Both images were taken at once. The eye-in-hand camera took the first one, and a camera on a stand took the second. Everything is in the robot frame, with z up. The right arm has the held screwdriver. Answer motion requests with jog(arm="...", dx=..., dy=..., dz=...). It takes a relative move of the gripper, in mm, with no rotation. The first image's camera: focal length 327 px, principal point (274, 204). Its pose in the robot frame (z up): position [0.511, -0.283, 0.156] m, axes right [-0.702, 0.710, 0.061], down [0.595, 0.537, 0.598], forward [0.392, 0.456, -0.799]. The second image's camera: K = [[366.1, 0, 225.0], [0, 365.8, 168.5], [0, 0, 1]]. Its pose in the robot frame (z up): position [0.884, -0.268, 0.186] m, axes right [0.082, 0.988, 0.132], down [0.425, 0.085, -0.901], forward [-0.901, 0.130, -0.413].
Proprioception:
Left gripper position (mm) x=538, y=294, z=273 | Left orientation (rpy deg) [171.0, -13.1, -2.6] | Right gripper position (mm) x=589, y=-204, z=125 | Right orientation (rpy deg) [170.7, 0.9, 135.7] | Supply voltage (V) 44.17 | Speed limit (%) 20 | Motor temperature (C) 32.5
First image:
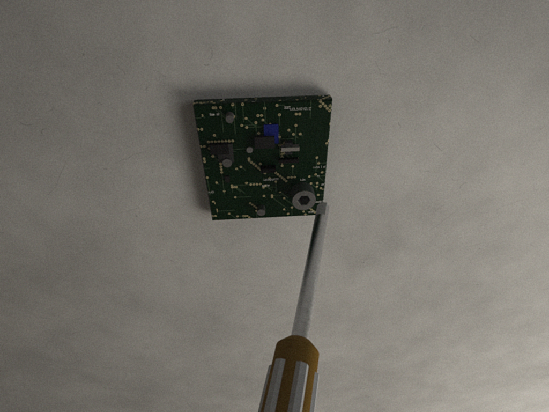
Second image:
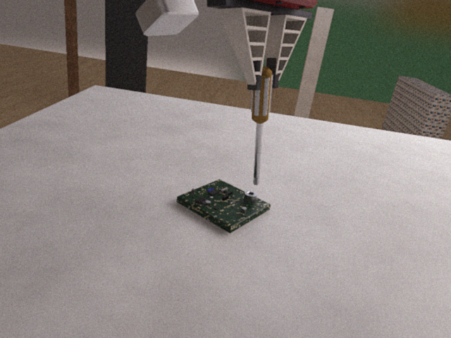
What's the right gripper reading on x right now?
589 mm

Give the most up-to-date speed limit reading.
20%
